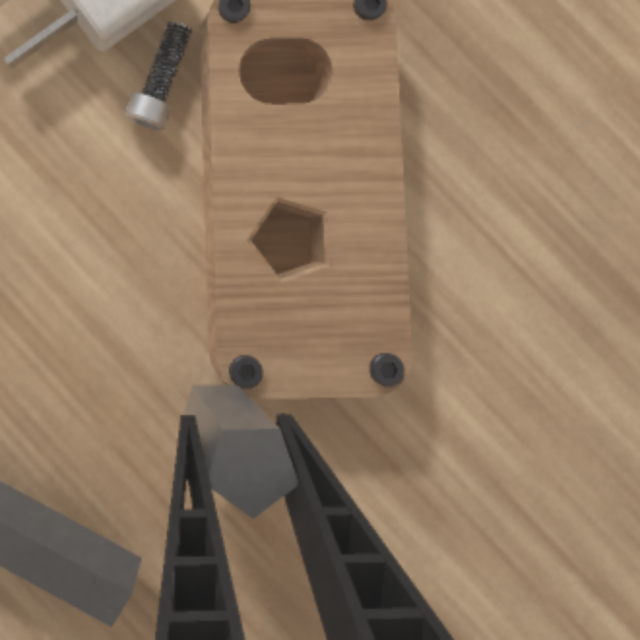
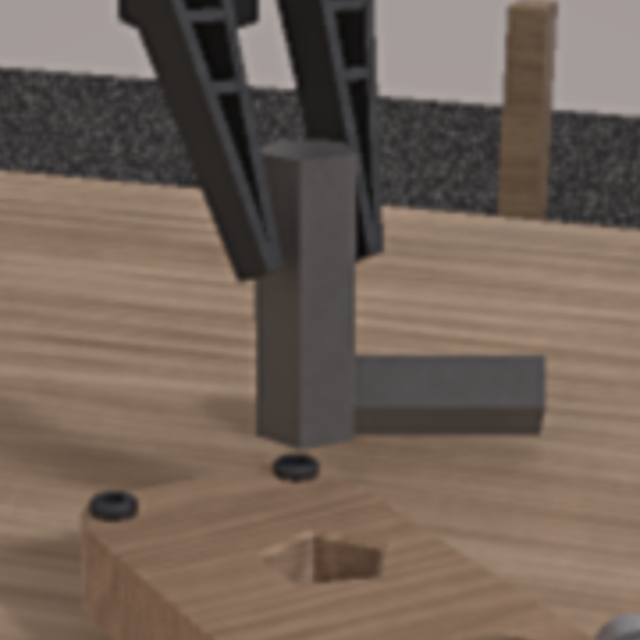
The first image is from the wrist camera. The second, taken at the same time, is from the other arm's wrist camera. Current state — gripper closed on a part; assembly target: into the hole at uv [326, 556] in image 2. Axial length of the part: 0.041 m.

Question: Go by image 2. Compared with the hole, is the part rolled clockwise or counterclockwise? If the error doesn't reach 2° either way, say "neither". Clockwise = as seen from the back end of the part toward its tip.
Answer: counterclockwise
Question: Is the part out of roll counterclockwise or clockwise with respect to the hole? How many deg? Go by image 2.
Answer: 18° counterclockwise
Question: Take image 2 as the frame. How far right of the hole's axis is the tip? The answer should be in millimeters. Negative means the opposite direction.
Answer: -2.7
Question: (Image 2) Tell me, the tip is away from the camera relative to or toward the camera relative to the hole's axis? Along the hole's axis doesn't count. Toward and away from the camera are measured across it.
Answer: away
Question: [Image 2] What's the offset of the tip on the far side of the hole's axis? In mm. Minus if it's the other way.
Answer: 38.6
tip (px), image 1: (215, 415)
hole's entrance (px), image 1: (292, 239)
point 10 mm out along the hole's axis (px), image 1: (303, 238)
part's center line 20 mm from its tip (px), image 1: (230, 438)
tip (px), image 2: (307, 433)
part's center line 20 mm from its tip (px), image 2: (306, 300)
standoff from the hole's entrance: 2.1 mm
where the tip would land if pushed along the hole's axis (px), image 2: (307, 446)
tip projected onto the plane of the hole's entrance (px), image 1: (213, 414)
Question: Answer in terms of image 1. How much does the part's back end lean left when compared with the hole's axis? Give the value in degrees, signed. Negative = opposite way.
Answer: 0
